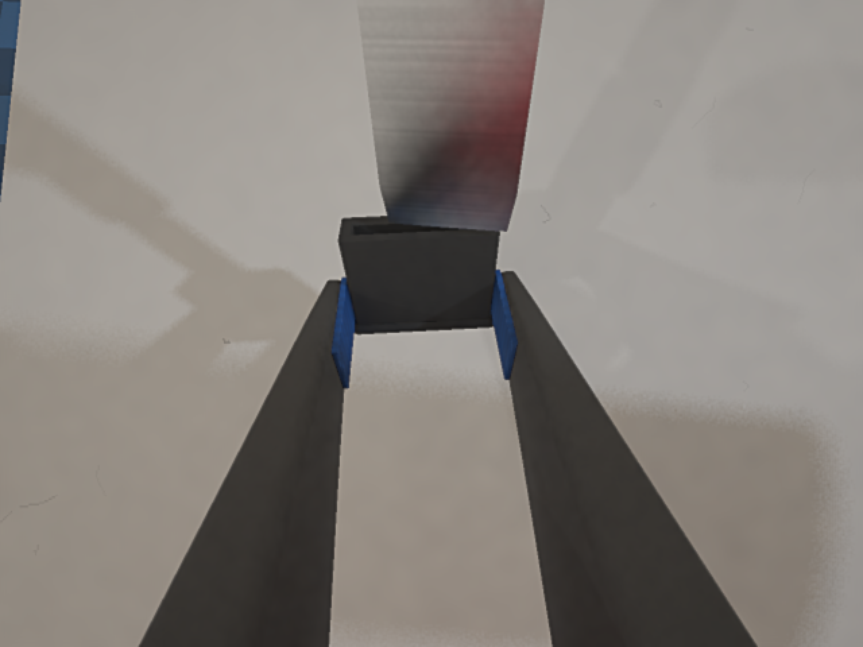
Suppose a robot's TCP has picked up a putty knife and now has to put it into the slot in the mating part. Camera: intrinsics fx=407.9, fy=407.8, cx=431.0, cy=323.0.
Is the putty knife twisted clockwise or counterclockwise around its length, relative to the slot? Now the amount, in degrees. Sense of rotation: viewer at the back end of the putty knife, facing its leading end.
clockwise, 12.3 degrees

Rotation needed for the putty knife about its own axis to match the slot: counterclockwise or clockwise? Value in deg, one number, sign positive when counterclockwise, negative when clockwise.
12.3

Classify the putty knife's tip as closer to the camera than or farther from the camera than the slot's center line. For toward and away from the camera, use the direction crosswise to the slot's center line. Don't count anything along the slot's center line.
closer

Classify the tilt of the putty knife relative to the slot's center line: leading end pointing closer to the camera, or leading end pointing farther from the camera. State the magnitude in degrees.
0.0 degrees

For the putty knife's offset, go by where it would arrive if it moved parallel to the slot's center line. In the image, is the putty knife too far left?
No

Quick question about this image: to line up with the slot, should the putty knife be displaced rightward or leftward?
It should be displaced leftward.

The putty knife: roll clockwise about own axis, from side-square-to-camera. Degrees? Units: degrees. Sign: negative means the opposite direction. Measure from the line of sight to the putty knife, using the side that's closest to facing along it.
7.6

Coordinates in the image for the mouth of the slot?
[418, 225]

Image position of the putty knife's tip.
[447, 226]

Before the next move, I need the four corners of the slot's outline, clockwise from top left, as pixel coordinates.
[353, 224], [483, 218], [485, 227], [351, 234]

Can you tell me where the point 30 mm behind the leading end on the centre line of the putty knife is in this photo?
[448, 44]

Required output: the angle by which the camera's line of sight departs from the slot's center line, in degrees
57.0 degrees

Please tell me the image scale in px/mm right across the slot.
4.9

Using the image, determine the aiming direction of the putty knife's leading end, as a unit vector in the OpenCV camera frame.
[0.02, 0.69, 0.73]

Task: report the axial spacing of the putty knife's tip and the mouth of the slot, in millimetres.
1.8 mm

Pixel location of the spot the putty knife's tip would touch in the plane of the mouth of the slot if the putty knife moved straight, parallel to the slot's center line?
[447, 233]

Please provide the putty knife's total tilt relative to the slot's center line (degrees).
0.0 degrees
